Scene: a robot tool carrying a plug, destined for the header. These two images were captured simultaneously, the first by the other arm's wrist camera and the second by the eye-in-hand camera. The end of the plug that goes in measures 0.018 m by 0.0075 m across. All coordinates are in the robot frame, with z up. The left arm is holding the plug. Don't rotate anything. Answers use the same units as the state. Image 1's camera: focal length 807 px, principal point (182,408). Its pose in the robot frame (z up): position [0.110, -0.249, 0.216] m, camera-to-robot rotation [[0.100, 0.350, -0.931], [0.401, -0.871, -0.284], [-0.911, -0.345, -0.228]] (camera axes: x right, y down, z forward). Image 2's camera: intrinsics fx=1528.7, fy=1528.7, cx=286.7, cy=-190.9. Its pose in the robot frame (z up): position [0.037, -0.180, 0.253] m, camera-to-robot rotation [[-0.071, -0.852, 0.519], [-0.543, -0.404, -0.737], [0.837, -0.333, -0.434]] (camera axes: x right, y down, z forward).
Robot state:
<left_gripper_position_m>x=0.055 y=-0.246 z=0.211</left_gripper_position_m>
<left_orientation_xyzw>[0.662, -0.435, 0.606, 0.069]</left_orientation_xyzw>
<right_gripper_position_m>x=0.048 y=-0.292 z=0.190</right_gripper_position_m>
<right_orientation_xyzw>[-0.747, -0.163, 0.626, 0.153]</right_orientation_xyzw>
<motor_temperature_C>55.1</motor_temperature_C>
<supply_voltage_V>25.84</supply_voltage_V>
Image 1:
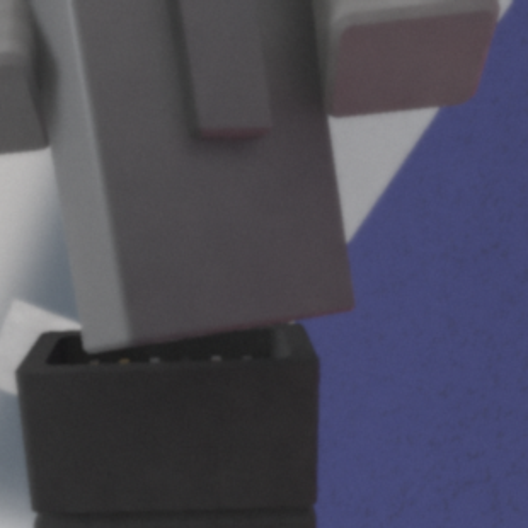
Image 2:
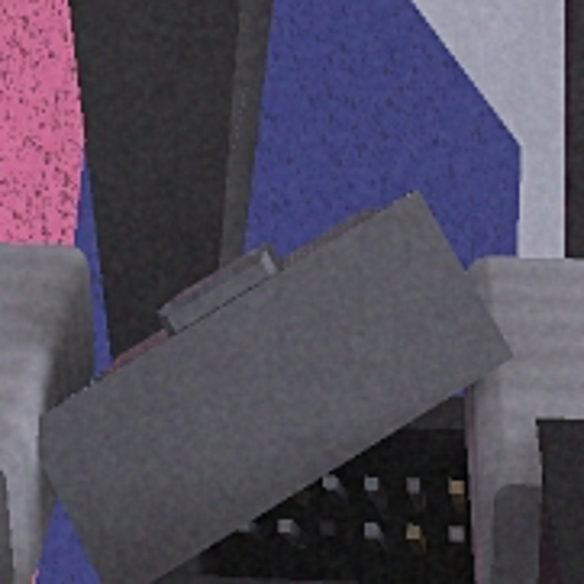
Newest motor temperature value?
55.1 C
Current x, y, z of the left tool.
x=0.055 y=-0.246 z=0.211
